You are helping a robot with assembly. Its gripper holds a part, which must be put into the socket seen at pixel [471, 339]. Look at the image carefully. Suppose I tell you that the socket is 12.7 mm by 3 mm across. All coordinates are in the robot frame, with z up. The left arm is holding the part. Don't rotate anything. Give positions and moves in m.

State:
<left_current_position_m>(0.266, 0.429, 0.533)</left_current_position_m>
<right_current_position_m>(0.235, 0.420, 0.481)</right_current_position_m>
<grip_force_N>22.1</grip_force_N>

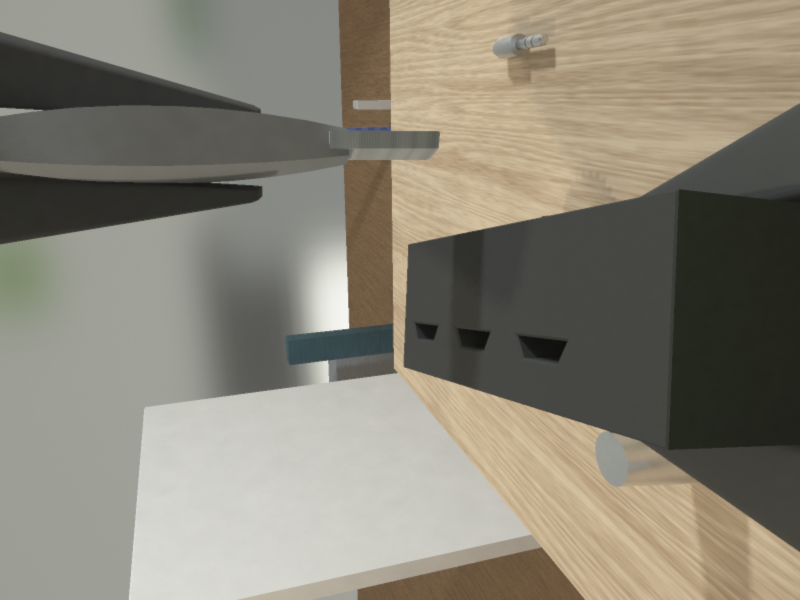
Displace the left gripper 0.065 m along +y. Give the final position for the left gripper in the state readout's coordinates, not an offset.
(0.266, 0.494, 0.533)
